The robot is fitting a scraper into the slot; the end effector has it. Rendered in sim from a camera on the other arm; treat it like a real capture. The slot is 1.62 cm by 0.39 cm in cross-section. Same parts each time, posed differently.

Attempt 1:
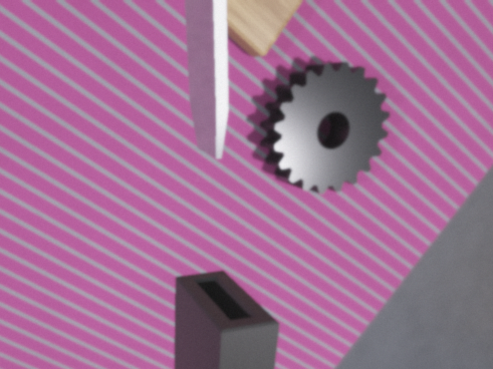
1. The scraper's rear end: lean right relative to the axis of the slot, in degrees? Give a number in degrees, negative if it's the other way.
-4.3
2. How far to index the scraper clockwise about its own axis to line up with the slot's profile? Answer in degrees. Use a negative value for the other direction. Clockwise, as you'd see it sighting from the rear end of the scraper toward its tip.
-2.7
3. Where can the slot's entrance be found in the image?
(223, 296)
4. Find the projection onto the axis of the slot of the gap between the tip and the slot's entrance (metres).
0.0241 m

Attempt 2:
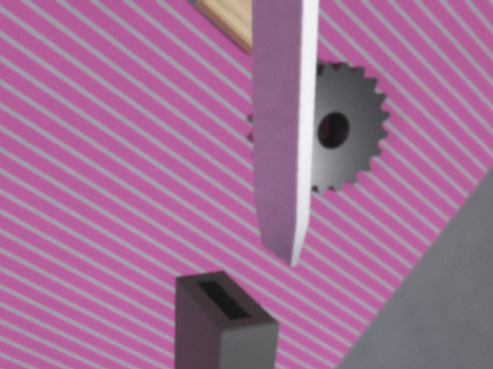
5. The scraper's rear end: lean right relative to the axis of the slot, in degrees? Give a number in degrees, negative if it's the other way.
-4.9
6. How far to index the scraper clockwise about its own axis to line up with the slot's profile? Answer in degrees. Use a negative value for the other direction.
0.0
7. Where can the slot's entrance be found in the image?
(223, 296)
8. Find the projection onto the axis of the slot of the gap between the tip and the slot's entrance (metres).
0.0102 m

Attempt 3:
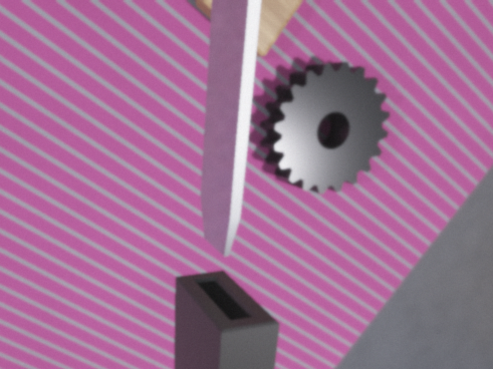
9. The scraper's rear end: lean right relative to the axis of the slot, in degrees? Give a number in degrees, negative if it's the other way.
1.4
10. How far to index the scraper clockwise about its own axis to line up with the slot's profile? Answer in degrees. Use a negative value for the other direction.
0.0
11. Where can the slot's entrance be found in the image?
(223, 296)
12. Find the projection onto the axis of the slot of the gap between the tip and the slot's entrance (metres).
0.0065 m

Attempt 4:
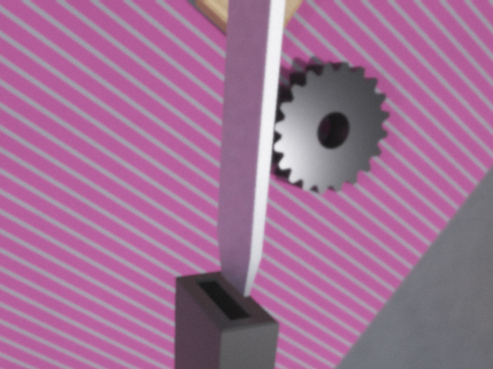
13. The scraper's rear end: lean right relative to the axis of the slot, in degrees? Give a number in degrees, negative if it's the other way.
0.0
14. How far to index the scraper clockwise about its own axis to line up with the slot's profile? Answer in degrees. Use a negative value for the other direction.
0.0
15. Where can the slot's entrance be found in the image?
(223, 296)
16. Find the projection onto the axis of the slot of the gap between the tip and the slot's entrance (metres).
0.0022 m

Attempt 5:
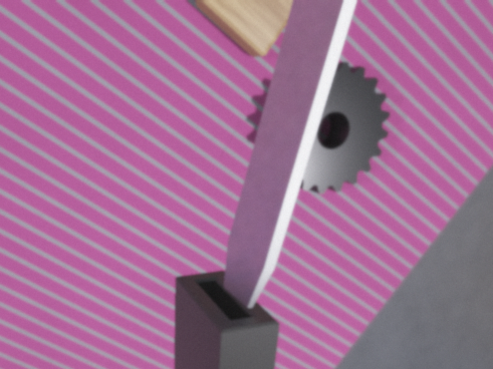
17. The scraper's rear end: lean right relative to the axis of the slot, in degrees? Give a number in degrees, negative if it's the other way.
11.3
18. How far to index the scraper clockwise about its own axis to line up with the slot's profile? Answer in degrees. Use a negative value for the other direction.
0.6
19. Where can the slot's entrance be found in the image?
(223, 296)
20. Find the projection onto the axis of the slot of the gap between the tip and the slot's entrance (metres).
0.0005 m

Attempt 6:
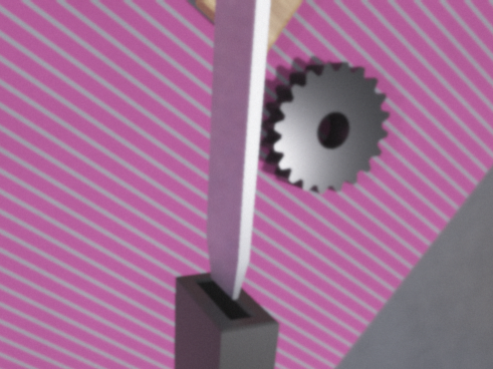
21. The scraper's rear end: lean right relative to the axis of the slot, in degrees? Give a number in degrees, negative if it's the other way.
0.0
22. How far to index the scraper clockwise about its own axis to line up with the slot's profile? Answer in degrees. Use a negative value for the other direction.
0.0
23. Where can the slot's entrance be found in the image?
(223, 296)
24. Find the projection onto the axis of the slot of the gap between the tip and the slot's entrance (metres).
0.0018 m

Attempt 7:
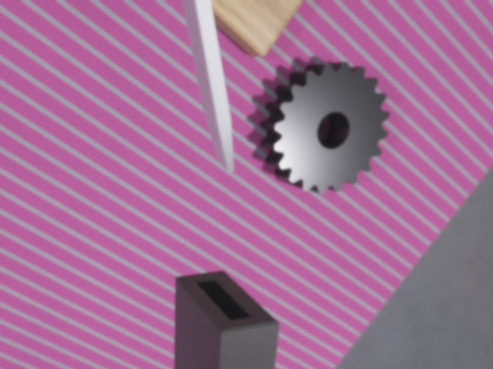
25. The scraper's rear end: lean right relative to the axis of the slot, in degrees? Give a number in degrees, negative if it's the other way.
-13.0
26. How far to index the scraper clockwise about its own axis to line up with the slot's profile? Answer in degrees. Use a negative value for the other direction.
-13.2
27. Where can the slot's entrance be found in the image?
(223, 296)
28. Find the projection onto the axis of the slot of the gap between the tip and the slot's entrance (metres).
0.0244 m

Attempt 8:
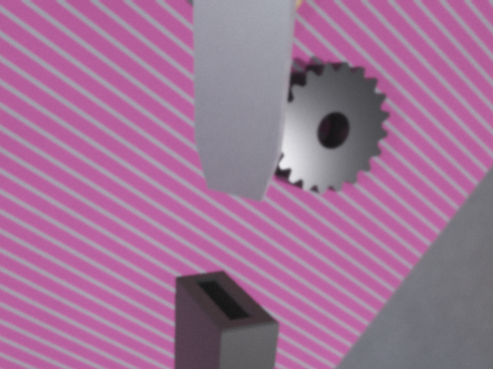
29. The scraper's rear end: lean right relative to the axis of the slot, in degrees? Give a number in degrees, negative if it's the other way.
-1.3
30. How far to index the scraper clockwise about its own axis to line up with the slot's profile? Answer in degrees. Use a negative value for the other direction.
36.6
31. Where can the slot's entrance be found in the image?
(223, 296)
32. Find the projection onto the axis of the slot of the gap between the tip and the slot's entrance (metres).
0.0198 m
